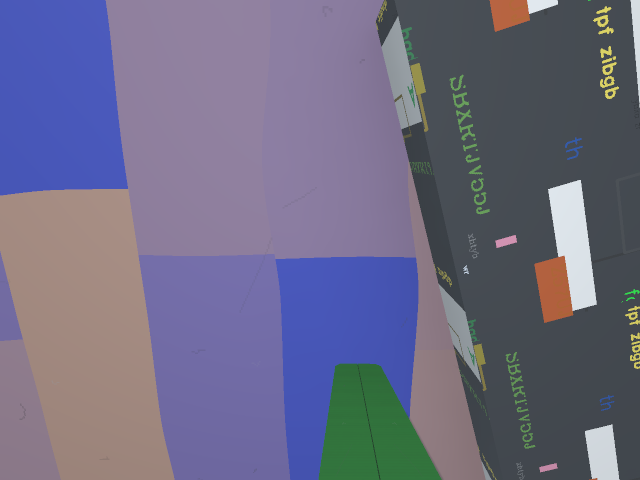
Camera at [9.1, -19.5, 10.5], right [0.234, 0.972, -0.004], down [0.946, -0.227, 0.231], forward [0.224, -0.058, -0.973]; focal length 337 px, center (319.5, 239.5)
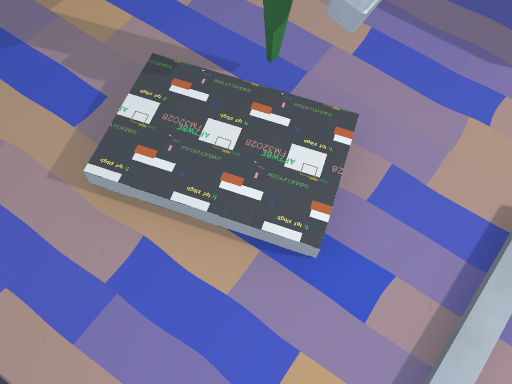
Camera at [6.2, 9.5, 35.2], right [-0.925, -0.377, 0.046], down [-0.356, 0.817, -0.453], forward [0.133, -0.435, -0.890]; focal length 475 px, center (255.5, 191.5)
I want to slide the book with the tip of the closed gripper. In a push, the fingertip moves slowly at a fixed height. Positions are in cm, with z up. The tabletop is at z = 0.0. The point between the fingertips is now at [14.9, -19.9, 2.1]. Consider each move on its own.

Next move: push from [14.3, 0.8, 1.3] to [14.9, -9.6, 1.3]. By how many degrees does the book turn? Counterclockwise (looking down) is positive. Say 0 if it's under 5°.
0

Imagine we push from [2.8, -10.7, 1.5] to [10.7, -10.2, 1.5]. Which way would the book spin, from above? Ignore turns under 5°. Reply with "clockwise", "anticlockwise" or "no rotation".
no rotation

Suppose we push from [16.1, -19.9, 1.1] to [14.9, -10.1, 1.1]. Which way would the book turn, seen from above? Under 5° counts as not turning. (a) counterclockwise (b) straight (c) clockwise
b

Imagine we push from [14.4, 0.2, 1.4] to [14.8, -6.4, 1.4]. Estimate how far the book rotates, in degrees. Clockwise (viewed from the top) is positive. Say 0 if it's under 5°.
0

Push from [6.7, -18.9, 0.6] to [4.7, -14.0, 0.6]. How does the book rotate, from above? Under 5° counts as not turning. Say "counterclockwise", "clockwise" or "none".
clockwise

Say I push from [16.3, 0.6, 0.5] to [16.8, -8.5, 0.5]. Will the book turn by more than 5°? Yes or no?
Yes

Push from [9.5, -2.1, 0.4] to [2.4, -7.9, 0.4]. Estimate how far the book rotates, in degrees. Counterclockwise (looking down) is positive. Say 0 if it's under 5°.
14

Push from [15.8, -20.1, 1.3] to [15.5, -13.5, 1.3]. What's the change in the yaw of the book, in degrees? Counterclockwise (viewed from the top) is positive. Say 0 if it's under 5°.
0
